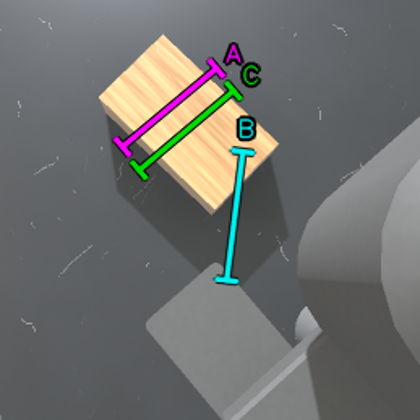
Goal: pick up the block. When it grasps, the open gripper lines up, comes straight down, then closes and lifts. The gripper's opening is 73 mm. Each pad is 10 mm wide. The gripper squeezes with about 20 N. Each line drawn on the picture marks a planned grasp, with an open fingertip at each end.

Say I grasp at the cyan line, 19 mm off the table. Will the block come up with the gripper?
No.
